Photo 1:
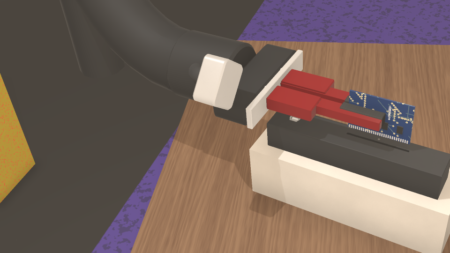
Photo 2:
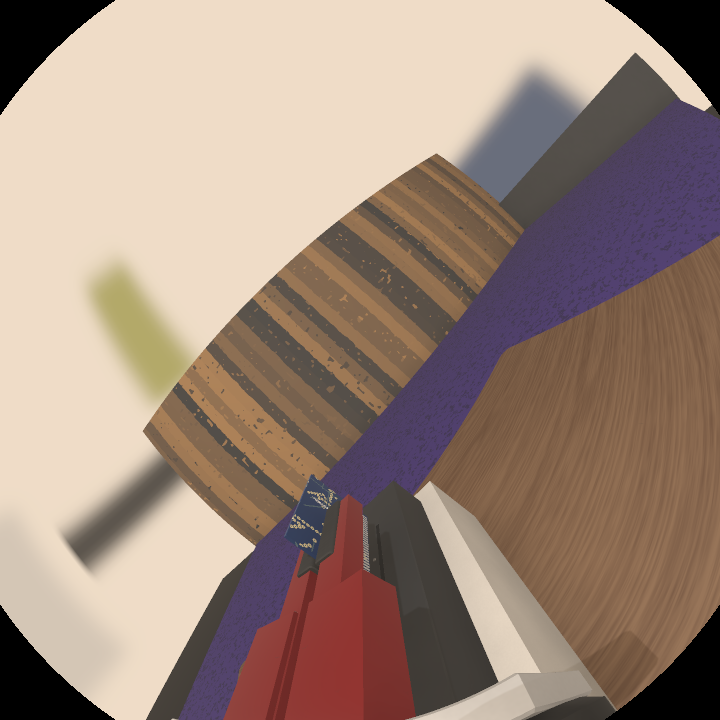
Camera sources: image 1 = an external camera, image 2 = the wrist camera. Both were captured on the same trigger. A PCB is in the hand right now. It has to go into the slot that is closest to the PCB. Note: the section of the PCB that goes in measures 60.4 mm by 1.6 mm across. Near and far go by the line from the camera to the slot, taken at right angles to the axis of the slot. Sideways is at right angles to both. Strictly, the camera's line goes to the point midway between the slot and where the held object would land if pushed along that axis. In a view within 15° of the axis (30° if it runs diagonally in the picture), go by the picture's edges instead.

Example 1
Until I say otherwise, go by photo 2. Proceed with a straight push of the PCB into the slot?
Yes. It's lined up and straight, so slide it straight in.
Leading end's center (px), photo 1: [378, 135]
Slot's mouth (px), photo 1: [377, 142]
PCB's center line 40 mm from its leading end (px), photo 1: [381, 101]
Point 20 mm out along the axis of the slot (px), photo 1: [378, 125]
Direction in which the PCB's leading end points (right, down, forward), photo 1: [0.09, 0.77, 0.63]
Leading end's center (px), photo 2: [367, 548]
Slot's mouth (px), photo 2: [380, 555]
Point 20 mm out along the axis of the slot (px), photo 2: [351, 536]
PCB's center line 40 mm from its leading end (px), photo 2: [305, 504]
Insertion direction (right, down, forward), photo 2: [0.74, 0.67, 0.00]
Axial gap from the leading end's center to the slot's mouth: 8.6 mm
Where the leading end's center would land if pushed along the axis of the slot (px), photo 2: [380, 555]
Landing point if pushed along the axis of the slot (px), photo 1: [377, 141]
